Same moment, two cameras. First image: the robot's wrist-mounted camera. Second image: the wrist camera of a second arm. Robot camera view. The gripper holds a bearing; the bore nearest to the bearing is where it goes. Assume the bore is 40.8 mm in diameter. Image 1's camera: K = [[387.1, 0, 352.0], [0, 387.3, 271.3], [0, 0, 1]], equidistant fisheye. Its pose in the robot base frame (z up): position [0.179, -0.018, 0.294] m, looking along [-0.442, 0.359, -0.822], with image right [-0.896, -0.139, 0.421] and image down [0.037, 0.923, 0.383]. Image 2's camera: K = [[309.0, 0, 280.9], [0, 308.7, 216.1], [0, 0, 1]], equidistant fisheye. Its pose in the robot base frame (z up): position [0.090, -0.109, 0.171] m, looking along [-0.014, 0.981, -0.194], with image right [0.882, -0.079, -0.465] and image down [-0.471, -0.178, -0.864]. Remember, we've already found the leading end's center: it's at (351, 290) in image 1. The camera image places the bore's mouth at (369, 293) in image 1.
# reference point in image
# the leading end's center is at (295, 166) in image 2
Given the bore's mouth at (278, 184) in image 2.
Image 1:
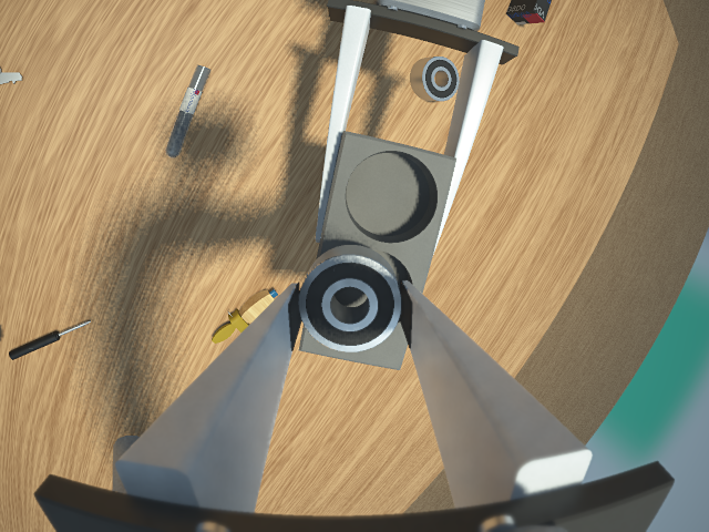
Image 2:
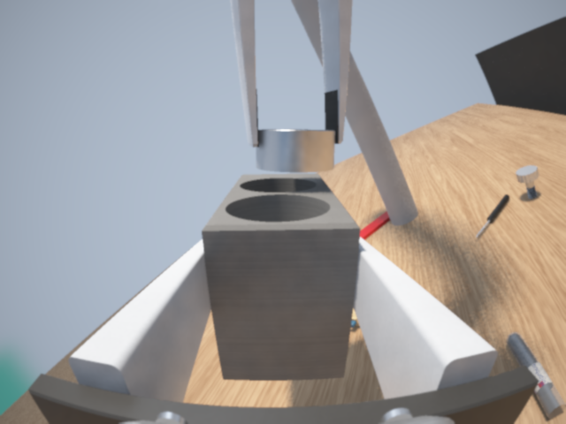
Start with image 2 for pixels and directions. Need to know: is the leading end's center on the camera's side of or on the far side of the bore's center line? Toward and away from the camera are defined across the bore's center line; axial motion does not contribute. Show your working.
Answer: Image 2: leading end at (295, 166), bore at (278, 184)
Image 1: leading end at (351, 290), bore at (369, 293)
Let g be the gap along the axis, d the offset away from image 2's camera, and s the offset to the right in image 2
s ≈ 8.9 mm
In image 2 it looks 8.9 mm out along the axis: 0.98 g + 0.19 d - 0.01 s = 8.9
In image 1 it looks -2.0 mm out along the axis: 0.31 g + 0.89 d - 0.34 s = -2.0
Solving: g = 9.6 mm, d = -2.2 mm
So: Camera's side
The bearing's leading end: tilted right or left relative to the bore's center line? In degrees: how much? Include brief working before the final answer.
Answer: Leading end at (295, 166)
10 mm back along its center line: (295, 147)
If it were straight, that would be at (294, 147)
The difference has a component of 0.3 px right
At about 1.96 px/mm, that's 0.3 / 1.96 = 0.2 mm
Its rear end leans asin(0.2 / 10) = 1° that way, so its leading end points left
So: Left, 1°
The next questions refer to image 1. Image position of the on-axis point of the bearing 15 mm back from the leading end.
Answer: (350, 302)
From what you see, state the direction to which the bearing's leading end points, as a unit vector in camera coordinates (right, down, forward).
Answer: [0.02, -0.25, 0.97]
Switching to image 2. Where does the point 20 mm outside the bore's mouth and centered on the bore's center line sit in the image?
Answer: (277, 146)
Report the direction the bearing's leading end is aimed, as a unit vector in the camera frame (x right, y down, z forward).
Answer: [0.00, 0.96, 0.29]
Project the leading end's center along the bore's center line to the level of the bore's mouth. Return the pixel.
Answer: (295, 184)
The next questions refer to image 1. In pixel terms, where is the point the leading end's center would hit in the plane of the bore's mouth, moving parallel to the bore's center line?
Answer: (351, 284)
